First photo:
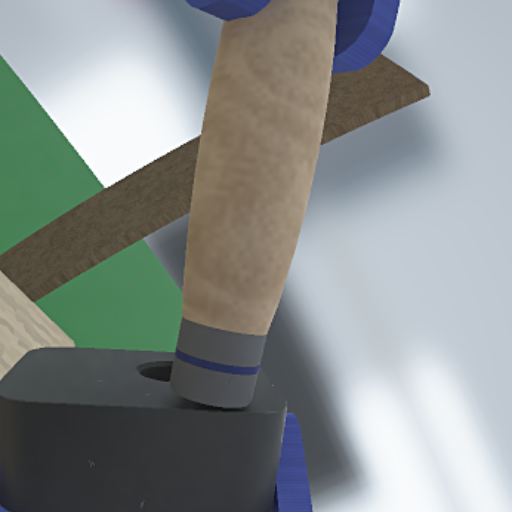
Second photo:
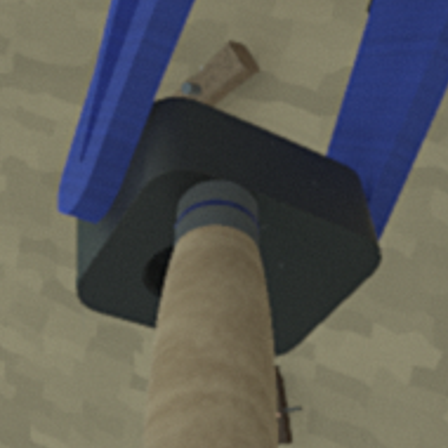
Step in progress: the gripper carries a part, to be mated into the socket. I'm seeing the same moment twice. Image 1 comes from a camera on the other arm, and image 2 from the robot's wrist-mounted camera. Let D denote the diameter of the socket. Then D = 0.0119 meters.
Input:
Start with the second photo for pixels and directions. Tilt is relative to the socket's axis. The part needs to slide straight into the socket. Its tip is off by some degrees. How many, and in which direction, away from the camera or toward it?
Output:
3 degrees, away from the camera.
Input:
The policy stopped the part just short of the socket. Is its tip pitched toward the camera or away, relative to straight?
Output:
Its tip is pitched away from the camera.
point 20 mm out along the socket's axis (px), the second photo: (197,386)
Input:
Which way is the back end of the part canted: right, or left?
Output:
It's canted left.
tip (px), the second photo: (218,209)
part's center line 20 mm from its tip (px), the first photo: (241,238)
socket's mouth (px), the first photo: (178,371)
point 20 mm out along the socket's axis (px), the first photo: (188,238)
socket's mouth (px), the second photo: (187,274)
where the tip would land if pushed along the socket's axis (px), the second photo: (217,205)
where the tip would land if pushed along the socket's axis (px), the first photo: (209,399)
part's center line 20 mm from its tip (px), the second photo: (214,319)
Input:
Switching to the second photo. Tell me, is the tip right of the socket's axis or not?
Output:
yes
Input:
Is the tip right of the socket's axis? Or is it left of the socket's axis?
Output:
right
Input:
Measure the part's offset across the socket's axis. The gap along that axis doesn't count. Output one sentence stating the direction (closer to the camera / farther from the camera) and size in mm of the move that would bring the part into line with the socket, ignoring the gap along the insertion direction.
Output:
Move it 13.2 mm farther from the camera.
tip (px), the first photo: (209,394)
